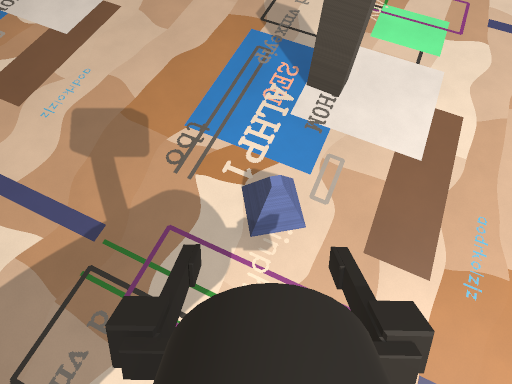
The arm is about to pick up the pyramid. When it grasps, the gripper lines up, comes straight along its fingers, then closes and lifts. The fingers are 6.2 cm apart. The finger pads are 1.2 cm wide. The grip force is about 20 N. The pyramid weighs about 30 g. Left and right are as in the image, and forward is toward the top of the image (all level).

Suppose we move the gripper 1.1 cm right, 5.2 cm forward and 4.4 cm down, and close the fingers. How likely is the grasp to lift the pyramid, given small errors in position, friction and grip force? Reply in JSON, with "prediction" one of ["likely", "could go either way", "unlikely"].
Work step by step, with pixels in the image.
Open fingertips: [233, 195] and [323, 197]
Their height above the table: 3.4 cm
Way in: clear.
The fingers overlap it by 0.4 cm from their tips.
They meet a corner or a slope.
That's too steep for friction to hold.
Answer: {"prediction": "unlikely"}
